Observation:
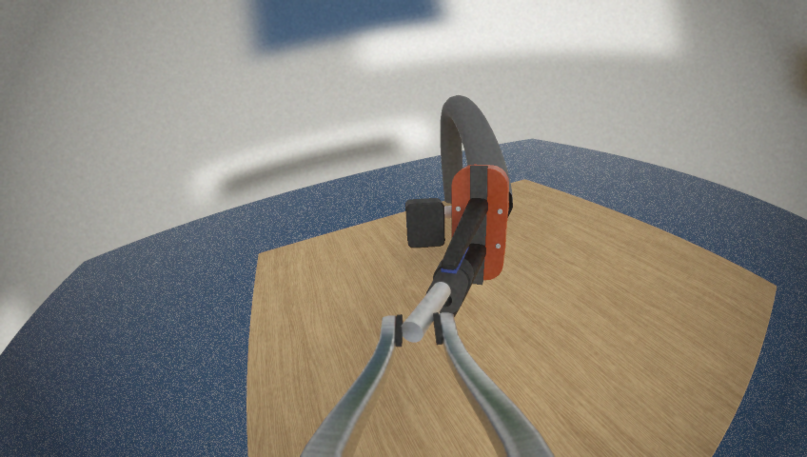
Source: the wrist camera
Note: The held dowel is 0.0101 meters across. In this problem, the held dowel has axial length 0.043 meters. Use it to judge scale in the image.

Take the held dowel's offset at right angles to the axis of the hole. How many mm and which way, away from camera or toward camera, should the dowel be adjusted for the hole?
12.1 mm away from the camera.
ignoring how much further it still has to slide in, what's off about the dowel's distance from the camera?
it's too close
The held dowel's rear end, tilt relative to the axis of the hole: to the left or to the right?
Left
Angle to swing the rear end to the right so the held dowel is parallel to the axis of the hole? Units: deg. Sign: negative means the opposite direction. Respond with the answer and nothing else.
4.7
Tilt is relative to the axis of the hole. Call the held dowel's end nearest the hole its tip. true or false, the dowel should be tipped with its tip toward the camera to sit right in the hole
true
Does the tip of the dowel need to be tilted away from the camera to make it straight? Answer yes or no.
no
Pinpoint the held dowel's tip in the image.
[441, 290]
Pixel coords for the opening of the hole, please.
[443, 299]
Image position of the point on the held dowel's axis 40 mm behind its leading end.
[414, 328]
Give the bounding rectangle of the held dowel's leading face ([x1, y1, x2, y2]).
[432, 281, 450, 299]
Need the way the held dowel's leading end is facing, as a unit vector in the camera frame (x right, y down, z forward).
[0.39, -0.22, 0.89]
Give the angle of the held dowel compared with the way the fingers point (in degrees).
22.1 deg
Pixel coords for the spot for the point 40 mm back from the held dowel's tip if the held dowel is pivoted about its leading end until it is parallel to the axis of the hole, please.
[416, 341]
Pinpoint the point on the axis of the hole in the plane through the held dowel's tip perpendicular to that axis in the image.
[439, 308]
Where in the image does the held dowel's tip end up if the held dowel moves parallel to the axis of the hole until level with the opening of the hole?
[445, 282]
